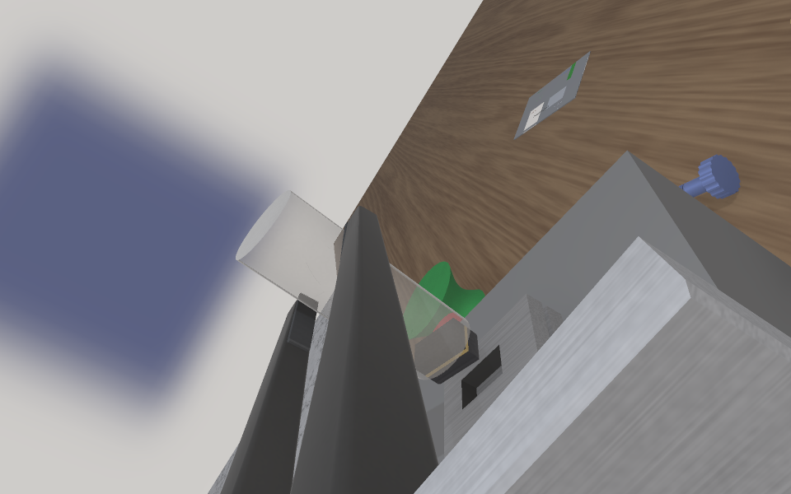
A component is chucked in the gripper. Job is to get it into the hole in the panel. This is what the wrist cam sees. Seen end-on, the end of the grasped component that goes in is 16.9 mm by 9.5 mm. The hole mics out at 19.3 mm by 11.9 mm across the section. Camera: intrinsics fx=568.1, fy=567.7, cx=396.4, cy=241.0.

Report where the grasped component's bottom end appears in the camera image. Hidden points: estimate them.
[459, 360]

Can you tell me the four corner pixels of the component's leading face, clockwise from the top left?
[440, 361], [477, 336], [479, 359], [440, 384]

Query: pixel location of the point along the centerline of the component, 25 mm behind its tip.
[399, 319]

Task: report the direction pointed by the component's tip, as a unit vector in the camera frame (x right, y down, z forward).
[0.74, 0.56, 0.37]

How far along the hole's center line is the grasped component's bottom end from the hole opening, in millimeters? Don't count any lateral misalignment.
6.9 mm

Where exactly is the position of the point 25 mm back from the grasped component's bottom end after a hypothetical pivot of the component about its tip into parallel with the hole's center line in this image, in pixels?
[390, 323]

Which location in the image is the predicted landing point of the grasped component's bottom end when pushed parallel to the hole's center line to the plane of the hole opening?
[477, 370]

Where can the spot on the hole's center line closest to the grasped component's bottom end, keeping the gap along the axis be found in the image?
[462, 367]

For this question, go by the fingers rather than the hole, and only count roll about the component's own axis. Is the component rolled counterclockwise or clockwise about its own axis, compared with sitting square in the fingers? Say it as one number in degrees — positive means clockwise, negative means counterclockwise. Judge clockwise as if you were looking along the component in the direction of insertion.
14.0

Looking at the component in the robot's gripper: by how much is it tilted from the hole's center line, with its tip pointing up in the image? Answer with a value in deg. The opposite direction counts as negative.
-5.4

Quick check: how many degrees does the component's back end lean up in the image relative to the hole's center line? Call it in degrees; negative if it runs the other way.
5.4

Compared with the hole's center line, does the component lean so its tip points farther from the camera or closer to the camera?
farther

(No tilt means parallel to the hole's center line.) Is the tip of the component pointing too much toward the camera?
No

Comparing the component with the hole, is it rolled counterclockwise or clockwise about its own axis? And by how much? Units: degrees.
2.3° clockwise

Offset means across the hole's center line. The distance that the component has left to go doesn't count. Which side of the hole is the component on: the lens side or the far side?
the far side

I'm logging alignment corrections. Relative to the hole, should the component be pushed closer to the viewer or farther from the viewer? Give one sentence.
It should be pushed closer to the viewer.
